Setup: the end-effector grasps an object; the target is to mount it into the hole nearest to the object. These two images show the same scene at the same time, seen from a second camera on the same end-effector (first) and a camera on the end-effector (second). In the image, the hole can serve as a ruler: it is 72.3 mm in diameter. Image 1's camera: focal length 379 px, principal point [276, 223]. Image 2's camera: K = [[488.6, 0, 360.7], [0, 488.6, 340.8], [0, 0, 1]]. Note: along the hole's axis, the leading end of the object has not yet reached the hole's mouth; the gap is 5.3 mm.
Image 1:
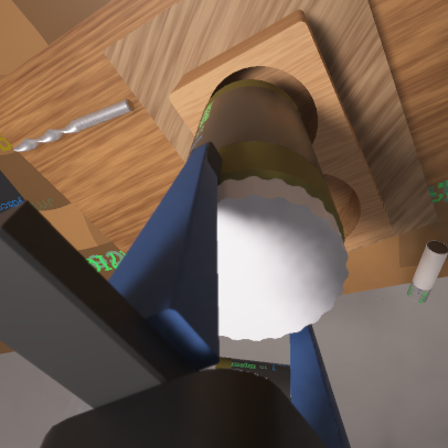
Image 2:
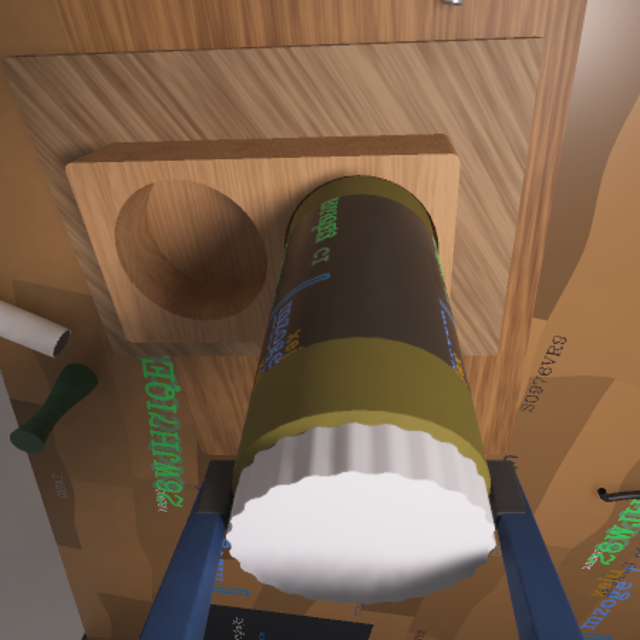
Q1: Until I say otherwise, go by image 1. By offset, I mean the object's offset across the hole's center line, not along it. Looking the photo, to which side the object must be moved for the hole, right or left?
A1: Right
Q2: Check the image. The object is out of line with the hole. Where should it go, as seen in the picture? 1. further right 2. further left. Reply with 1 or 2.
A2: 1
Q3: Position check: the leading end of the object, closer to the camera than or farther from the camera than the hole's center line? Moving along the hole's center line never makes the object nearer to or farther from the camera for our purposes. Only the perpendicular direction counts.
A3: farther
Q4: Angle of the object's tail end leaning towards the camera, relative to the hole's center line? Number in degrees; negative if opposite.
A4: 6
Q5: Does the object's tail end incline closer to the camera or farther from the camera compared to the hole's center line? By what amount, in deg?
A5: closer, 6°
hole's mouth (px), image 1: [261, 124]
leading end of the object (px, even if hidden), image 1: [251, 131]
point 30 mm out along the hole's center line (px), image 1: [259, 145]
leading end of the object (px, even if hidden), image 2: [361, 244]
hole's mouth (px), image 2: [361, 253]
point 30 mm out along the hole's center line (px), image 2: [358, 283]
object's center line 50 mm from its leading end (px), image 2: [361, 311]
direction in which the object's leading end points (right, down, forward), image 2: [0.00, -0.65, 0.76]
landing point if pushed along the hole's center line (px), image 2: [361, 240]
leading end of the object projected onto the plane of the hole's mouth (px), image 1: [252, 128]
